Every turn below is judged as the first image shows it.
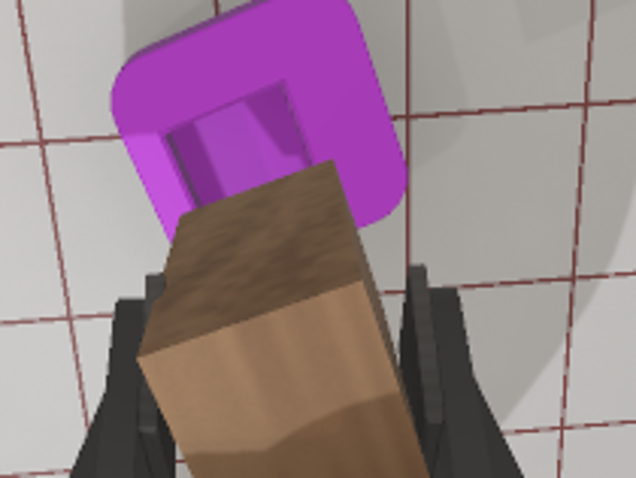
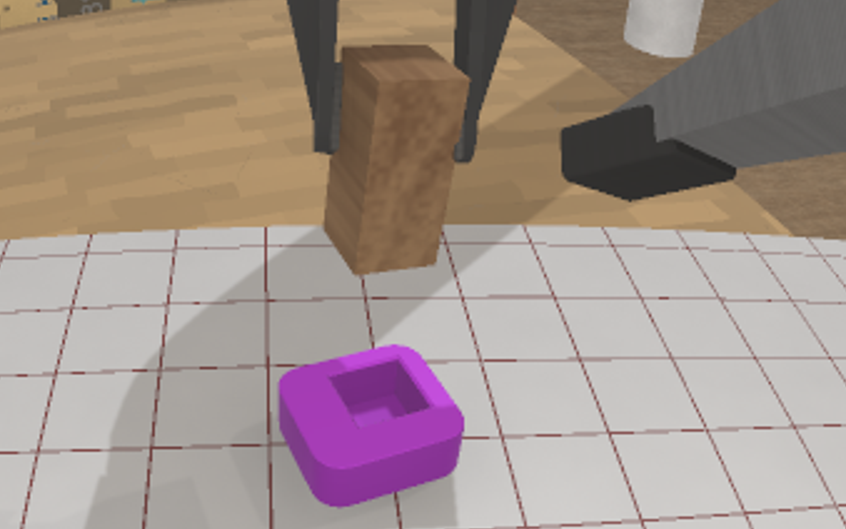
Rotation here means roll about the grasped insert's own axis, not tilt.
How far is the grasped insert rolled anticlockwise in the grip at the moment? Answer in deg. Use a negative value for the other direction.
18
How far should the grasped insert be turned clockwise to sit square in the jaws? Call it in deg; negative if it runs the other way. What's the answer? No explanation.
18
